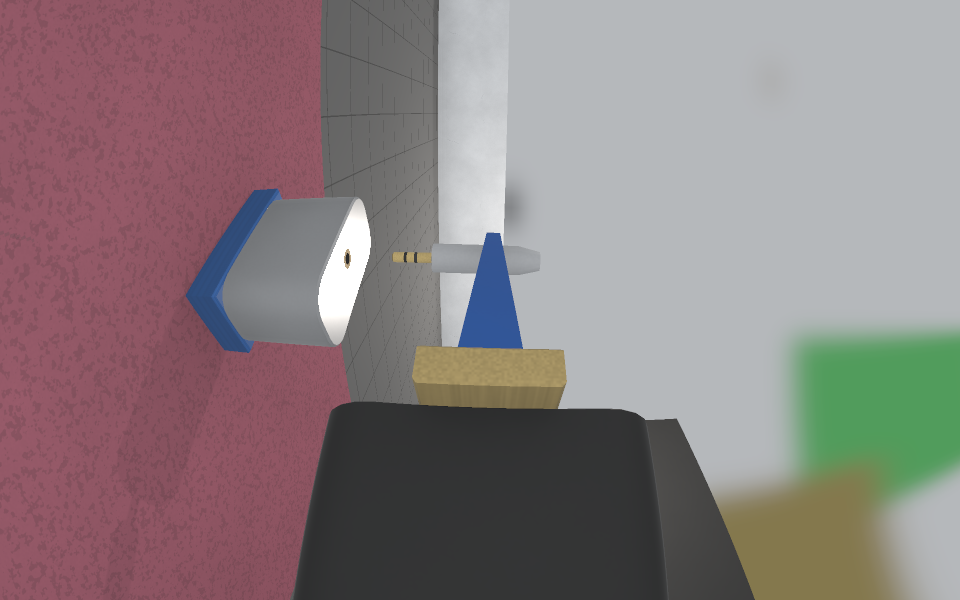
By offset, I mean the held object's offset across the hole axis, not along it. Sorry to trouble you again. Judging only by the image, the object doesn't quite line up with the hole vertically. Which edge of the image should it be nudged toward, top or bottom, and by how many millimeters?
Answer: Bottom, 0.8 mm
